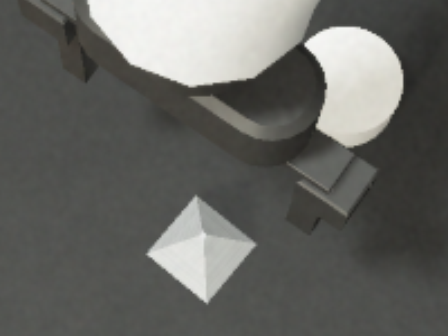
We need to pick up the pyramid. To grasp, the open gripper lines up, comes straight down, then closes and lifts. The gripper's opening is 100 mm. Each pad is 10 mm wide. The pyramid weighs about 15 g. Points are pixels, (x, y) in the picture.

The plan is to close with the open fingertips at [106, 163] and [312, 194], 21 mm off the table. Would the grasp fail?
Yes.
